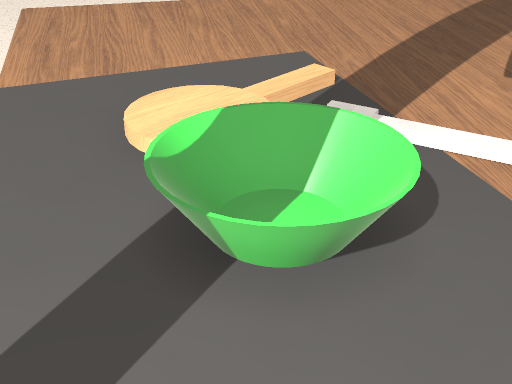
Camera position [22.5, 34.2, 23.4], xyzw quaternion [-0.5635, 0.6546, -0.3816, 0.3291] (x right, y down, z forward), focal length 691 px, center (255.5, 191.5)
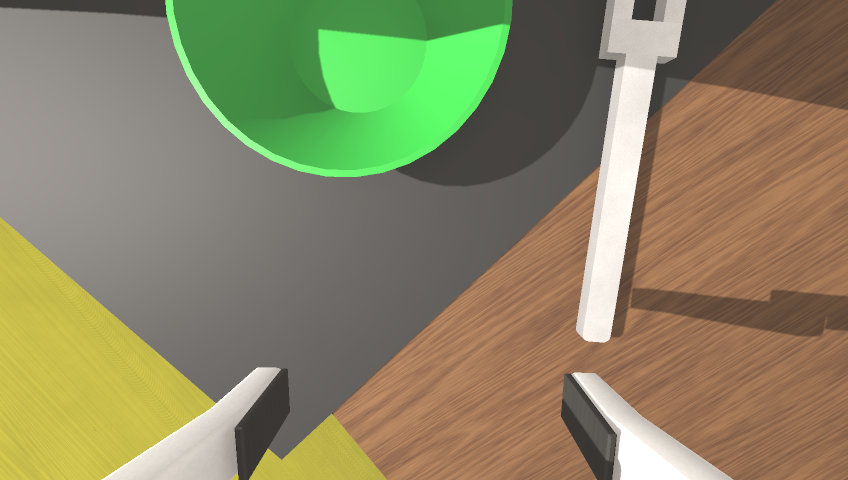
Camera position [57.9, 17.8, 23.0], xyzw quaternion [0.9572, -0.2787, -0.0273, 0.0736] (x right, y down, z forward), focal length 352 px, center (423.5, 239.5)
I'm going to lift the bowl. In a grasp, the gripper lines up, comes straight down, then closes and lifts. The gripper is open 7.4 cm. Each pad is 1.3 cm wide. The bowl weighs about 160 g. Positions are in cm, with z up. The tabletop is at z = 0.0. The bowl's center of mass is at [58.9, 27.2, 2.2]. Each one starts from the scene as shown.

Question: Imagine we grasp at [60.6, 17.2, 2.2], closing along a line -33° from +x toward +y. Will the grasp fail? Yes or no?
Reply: Yes

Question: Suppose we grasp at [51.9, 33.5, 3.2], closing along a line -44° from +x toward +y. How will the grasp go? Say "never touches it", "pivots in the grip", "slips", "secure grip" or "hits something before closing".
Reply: pivots in the grip
